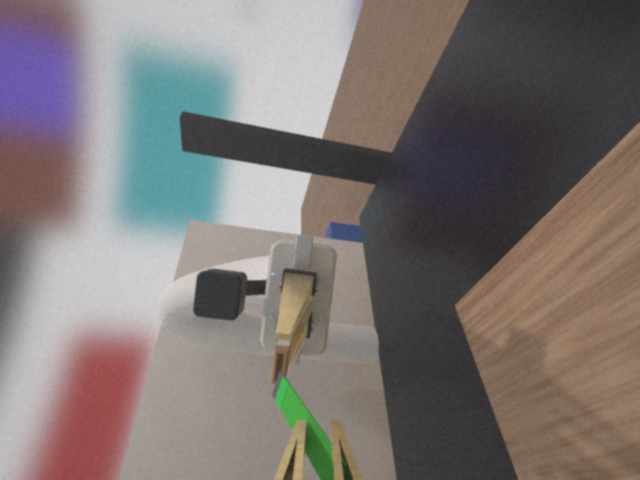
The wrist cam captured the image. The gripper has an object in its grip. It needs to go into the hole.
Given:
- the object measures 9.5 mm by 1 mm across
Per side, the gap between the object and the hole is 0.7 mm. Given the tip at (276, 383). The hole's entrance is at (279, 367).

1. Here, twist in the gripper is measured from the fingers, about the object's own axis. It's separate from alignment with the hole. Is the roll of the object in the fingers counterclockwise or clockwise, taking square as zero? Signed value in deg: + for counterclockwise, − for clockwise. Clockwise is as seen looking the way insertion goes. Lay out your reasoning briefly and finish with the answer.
Across its tip, its midline runs from (273, 395) to (280, 371)
Square in the fingers, that would run from (277, 394) to (276, 371)
So it's rolled about 19° clockwise
=> -19
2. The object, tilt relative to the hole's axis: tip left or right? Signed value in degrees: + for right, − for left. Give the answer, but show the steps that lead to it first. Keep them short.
Tip at (276, 383)
30 mm back along its center line: (307, 431)
If it were straight, that would be at (264, 428)
The difference has a component of 43.0 px right
At about 3.36 px/mm, that's 43.0 / 3.36 = 12.8 mm
Its tail end leans asin(12.8 / 30) = 25° that way, so its tip points left
=> -25
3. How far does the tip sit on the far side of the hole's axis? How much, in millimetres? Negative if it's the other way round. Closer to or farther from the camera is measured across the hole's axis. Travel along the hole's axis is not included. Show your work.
Tip at (276, 383), hole at (279, 367)
Gap along the axis ≈ 5.2 mm
Pushed straight in, it lands at (278, 377)
Its miss has a component of 10.1 px farther from the camera
Scale that way ≈ 2.51 px/mm
Offset = 10.1 / 2.51 = 4.0 mm
=> 4.0
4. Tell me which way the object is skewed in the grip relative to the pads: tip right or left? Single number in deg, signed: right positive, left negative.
-25
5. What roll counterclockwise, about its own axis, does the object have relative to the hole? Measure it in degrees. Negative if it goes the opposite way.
-12
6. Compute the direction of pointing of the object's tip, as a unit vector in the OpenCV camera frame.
[-0.42, -0.10, 0.90]
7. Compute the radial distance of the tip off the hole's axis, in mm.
4.1 mm
